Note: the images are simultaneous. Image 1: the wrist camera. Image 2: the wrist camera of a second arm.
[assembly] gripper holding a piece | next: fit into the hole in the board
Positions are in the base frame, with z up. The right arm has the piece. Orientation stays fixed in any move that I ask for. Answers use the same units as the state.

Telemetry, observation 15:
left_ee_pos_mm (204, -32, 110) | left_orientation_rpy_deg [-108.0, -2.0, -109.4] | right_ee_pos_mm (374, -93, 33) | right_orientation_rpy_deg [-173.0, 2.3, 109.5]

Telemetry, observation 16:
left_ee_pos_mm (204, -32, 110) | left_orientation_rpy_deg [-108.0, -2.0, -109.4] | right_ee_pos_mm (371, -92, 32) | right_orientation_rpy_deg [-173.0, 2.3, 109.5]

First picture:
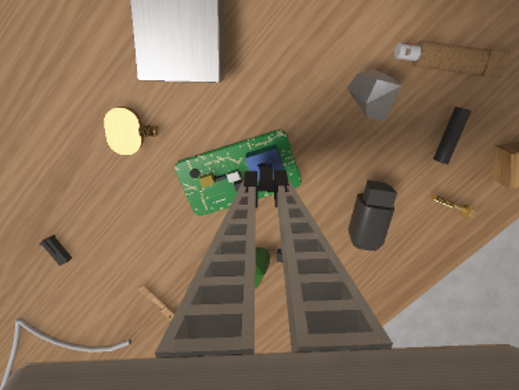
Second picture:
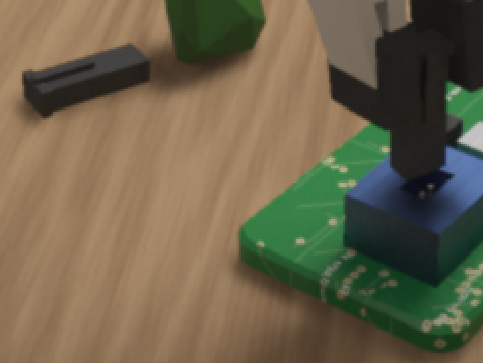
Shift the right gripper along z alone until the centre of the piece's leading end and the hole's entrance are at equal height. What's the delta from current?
(0, 0, -2)
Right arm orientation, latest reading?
[-173.0, 2.3, 109.5]
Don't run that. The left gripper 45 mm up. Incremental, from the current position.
(0, 0, 45)
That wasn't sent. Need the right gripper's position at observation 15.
(374, -93, 33)
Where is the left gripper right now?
(204, -32, 110)
